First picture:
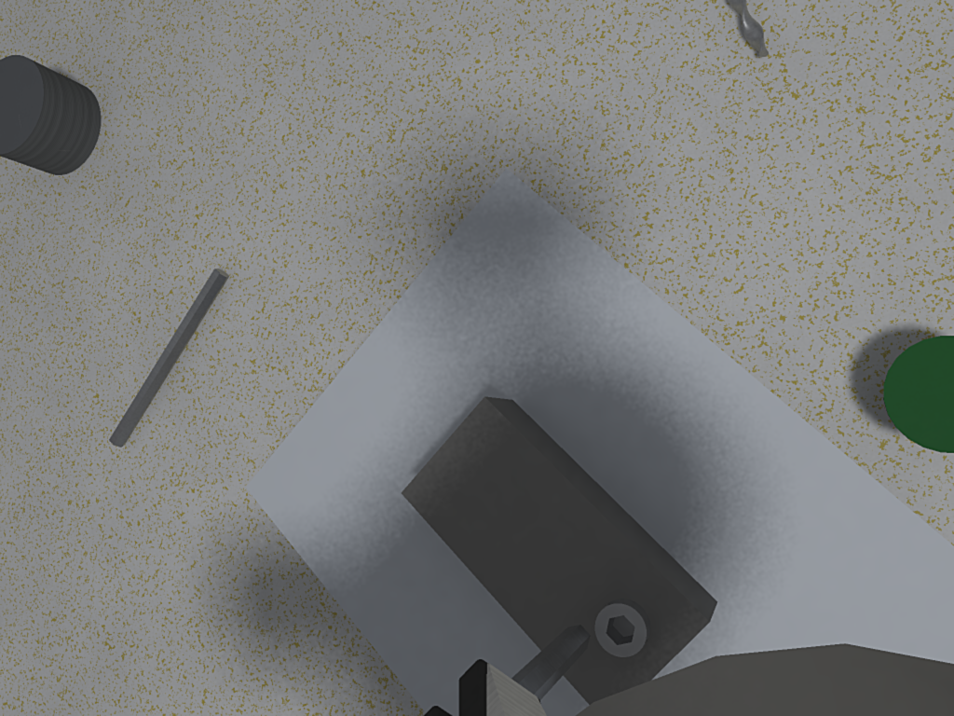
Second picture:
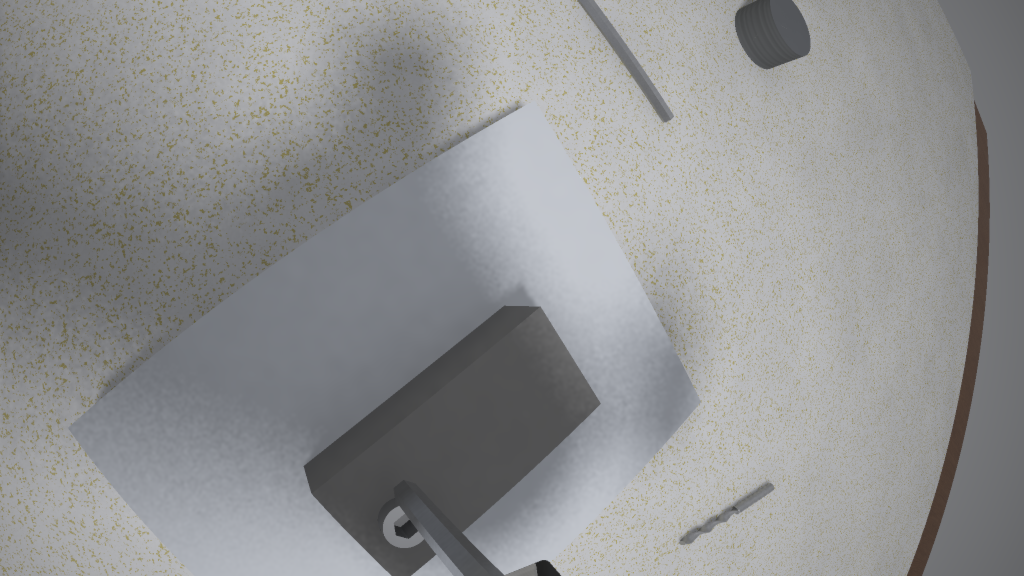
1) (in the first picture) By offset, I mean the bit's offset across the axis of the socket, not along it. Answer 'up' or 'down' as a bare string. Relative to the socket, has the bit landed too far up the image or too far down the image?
down

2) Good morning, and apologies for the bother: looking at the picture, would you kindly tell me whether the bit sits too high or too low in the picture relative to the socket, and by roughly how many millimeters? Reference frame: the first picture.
Too low, by 2.0 mm

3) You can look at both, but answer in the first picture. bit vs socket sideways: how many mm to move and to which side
8.9 mm, right
